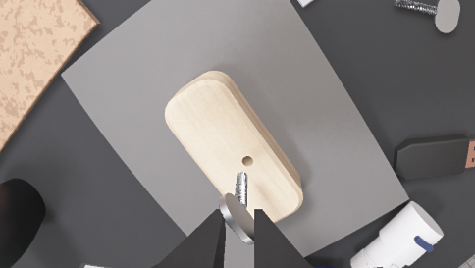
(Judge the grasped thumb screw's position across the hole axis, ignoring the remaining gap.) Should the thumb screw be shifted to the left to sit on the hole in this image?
No
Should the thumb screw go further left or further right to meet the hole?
right
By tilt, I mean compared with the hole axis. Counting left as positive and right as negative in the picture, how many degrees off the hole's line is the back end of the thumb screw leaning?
-1.9°
